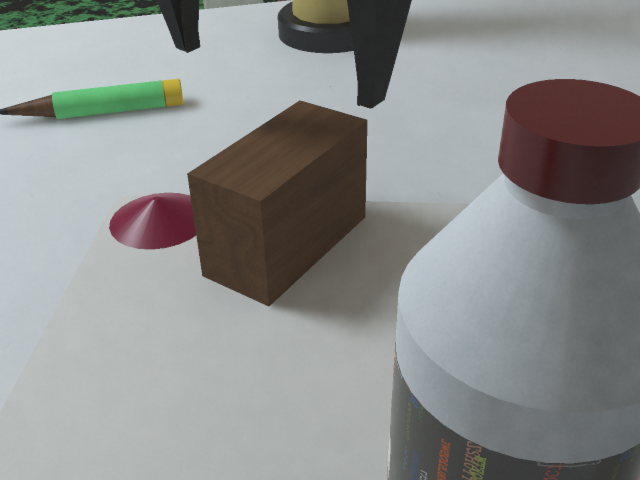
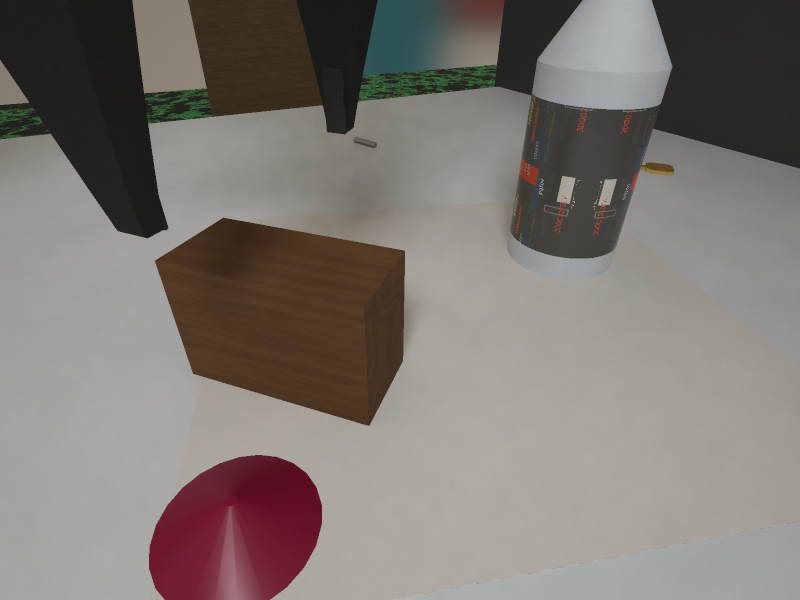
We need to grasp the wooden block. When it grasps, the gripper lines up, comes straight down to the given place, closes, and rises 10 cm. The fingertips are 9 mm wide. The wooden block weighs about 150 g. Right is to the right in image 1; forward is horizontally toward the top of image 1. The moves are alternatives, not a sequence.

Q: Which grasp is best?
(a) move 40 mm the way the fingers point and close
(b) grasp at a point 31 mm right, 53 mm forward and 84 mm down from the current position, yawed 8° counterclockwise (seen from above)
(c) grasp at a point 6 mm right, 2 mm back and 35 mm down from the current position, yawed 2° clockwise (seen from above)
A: (a)

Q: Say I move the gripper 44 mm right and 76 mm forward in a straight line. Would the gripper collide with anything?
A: No.

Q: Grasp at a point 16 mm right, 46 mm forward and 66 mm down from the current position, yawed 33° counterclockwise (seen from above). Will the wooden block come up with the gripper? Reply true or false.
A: false

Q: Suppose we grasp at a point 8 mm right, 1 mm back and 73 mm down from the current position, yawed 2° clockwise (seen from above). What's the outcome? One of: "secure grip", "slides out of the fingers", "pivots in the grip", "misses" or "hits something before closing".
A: secure grip

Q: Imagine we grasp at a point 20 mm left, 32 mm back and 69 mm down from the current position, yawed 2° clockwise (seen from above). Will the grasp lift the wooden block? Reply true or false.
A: true

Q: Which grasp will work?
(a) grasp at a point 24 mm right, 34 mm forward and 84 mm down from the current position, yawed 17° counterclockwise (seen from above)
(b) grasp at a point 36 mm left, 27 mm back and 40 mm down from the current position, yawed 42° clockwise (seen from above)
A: (a)

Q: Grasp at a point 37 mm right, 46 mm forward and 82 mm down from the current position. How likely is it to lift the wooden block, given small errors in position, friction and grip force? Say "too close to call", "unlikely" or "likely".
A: too close to call

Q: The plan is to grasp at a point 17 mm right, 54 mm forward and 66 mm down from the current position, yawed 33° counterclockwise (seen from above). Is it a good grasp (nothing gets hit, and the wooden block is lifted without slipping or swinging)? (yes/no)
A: no

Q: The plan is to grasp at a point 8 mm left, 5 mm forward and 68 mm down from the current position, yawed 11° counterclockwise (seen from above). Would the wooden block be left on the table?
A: No.

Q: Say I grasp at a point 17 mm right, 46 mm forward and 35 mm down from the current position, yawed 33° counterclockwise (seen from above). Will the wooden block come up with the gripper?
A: No.

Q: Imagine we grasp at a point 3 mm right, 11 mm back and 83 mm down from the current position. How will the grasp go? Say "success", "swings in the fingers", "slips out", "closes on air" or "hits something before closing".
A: success

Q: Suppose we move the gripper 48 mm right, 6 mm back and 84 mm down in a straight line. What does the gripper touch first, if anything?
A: The wooden block

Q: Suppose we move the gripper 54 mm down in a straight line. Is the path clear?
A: Yes

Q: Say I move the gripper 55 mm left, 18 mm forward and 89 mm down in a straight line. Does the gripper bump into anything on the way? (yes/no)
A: yes
